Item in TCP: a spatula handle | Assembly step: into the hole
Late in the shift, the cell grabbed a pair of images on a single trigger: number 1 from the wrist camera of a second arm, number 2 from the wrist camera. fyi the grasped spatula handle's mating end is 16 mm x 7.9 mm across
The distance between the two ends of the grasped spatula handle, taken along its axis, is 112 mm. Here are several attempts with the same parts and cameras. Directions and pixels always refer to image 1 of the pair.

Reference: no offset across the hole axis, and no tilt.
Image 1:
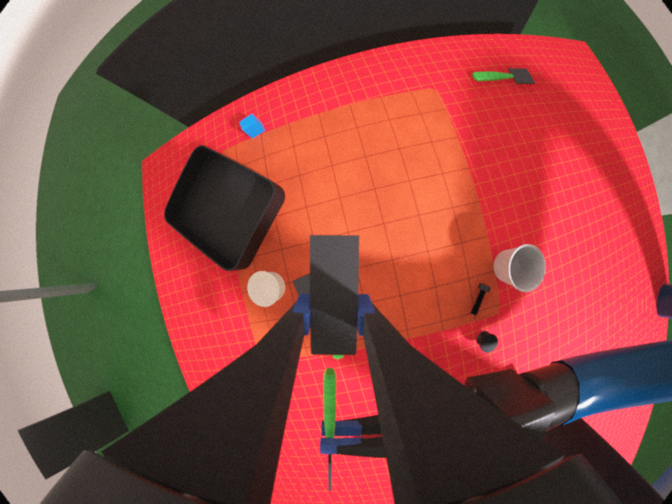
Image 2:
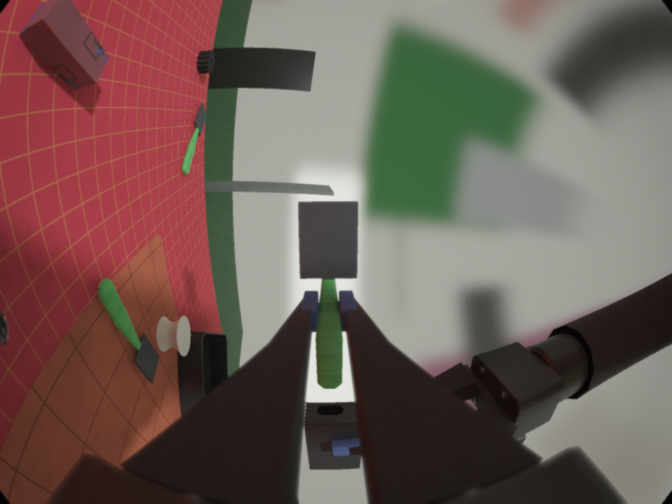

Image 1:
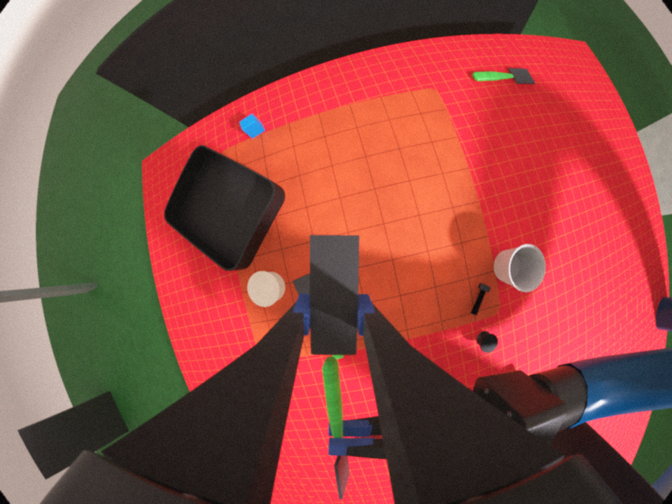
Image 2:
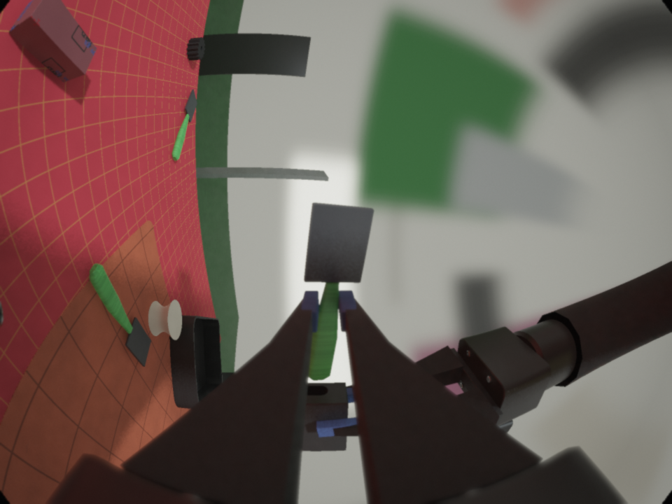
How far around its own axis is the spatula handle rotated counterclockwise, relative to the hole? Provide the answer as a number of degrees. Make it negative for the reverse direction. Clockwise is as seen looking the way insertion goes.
12.1
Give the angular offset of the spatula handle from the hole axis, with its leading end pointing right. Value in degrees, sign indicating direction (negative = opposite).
-5.7
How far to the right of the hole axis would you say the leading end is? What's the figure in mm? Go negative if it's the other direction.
0
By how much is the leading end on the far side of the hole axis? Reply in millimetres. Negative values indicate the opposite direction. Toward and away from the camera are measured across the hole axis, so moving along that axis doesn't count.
-3
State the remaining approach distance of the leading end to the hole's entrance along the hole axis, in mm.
12 mm

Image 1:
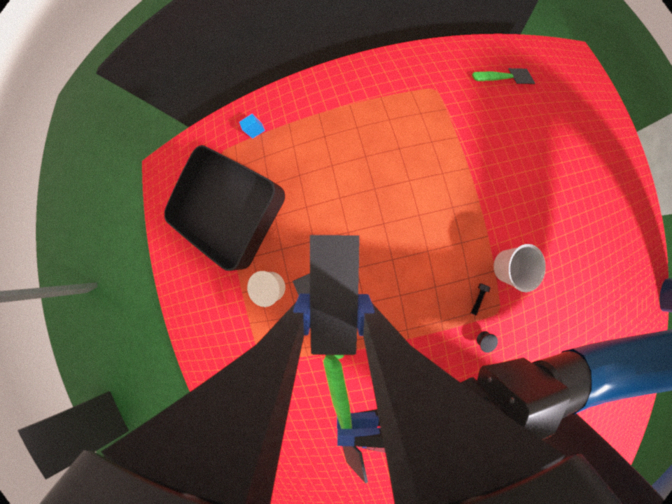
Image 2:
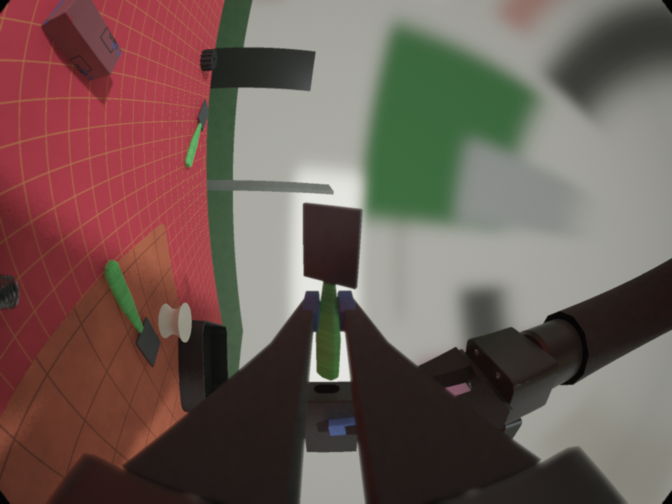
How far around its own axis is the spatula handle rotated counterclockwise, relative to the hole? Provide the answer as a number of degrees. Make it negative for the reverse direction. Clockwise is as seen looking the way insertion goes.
-26.8
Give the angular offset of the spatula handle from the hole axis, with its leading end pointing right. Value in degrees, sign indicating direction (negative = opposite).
-10.5
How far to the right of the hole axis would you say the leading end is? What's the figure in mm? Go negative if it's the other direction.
1
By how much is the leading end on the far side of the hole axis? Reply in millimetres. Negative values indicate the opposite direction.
-1
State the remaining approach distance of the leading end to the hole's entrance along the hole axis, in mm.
11 mm

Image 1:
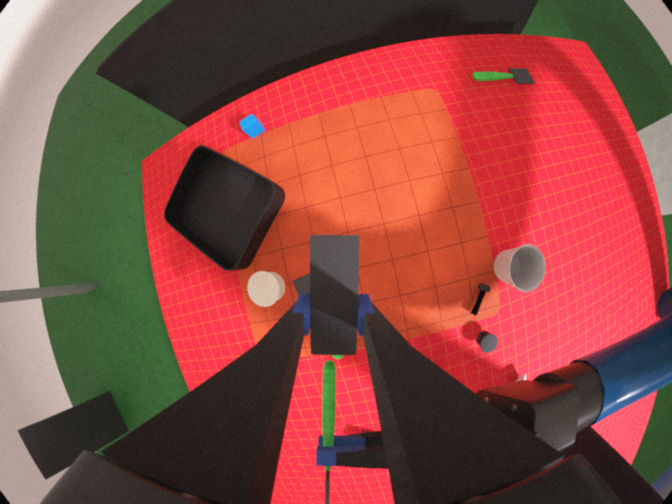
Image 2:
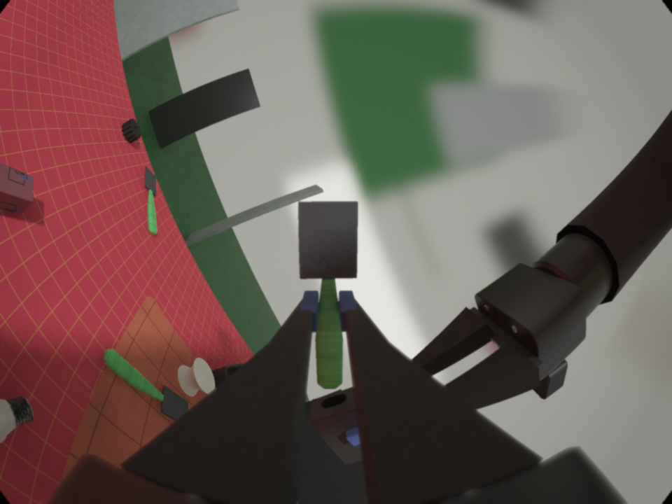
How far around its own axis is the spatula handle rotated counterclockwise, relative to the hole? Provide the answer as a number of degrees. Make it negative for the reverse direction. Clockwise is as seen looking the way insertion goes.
0.0
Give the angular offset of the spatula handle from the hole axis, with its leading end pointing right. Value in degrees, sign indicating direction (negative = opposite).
0.9
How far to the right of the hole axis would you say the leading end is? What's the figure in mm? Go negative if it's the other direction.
0
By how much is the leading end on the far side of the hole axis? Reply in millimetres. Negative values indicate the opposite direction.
-3
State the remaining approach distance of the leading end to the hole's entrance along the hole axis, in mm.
13 mm

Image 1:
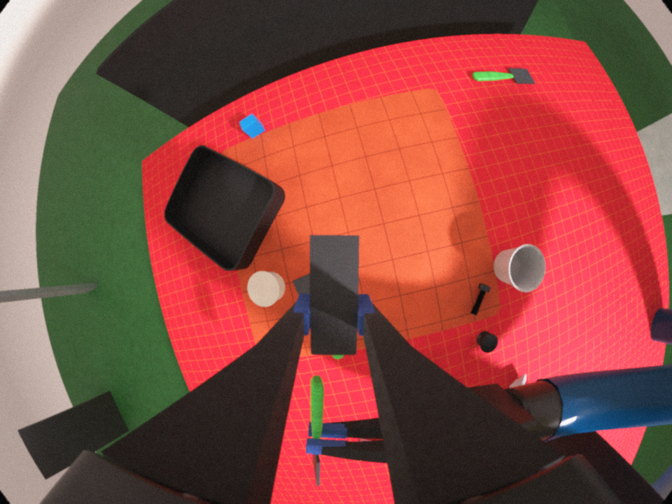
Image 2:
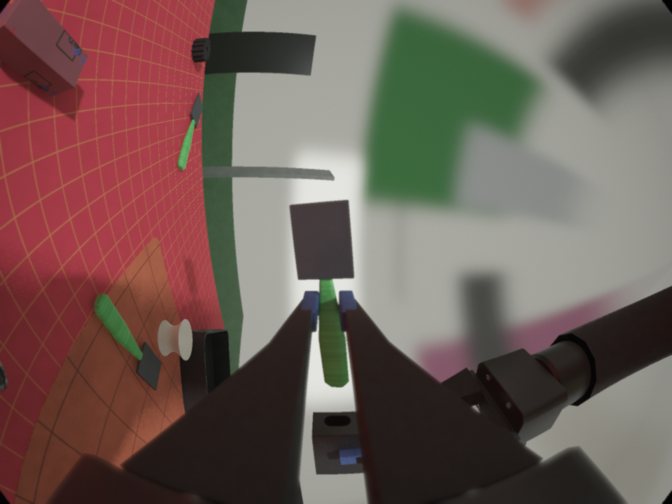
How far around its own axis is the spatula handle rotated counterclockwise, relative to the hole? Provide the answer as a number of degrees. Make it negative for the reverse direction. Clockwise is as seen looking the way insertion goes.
-10.2
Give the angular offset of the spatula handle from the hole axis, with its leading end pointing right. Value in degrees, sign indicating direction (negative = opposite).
2.1
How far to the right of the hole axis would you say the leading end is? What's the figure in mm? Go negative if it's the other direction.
-8
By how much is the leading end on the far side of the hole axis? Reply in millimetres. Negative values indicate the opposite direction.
0
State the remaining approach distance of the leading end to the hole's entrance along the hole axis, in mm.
28 mm
